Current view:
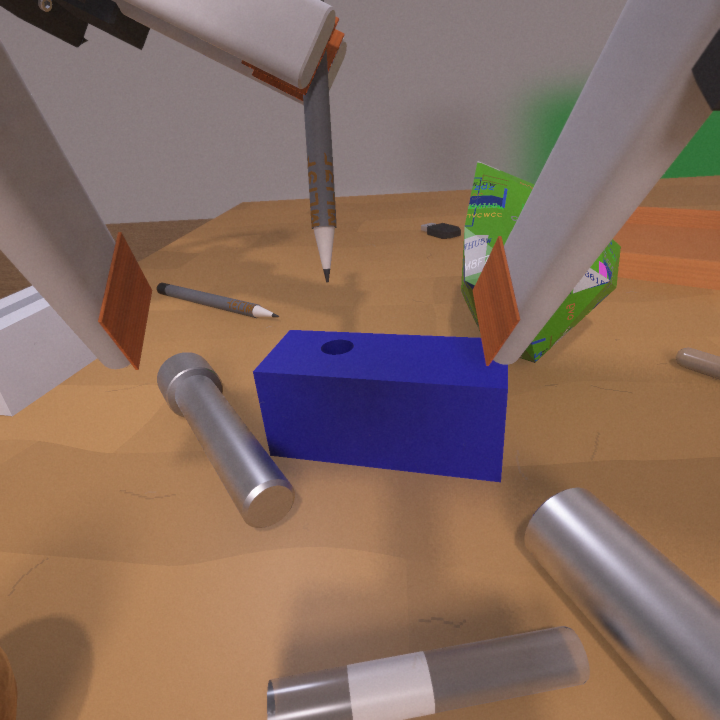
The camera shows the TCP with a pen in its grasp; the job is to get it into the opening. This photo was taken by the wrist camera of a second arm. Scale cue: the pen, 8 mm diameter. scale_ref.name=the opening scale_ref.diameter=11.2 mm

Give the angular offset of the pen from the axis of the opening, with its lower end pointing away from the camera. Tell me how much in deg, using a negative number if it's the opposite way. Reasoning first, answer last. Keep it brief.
If it were straight, the pen would be seen about 71° from end-on
It's seen about 92° from end-on
Its rear end leans 92 - 71 = 21° further from the camera, so its lower end points nearer to the camera
=> -21
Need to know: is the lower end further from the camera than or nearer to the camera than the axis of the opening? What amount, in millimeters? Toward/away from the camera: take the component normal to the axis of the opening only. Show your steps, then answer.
Lower end at (327, 282), opening at (337, 347)
Gap along the axis ≈ 21.5 mm
Pushed straight in, it lands at (334, 342)
Its miss has a component of 5.0 px further from the camera
Scale that way ≈ 1.29 px/mm
Offset = 5.0 / 1.29 = 3.9 mm
=> further, 3.9 mm
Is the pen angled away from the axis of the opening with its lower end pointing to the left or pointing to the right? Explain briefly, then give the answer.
Lower end at (327, 282)
50 mm back along its center line: (317, 118)
If it were straight, that would be at (307, 108)
The difference has a component of 9.1 px to the right
At about 3.43 px/mm, that's 9.1 / 3.43 = 2.7 mm
Its rear end leans asin(2.7 / 50) = 3° that way, so its lower end points to the left
=> left
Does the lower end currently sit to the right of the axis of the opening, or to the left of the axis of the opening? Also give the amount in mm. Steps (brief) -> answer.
Lower end at (327, 282), opening at (337, 347)
Gap along the axis ≈ 21.5 mm
Pushed straight in, it lands at (334, 342)
Its miss has a component of 2.5 px to the left
Scale that way ≈ 2.95 px/mm
Offset = 2.5 / 2.95 = 0.8 mm
=> left, 0.8 mm
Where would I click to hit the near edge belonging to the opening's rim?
(338, 354)
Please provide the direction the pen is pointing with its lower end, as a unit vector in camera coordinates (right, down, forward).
[0.05, 0.99, 0.13]
